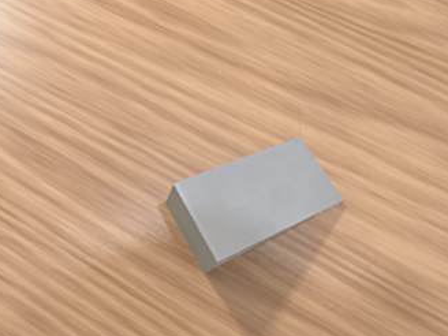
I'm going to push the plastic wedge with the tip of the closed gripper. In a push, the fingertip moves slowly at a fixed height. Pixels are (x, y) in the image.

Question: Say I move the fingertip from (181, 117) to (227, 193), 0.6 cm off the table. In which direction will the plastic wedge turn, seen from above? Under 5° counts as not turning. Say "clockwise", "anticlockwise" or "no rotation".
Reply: no rotation
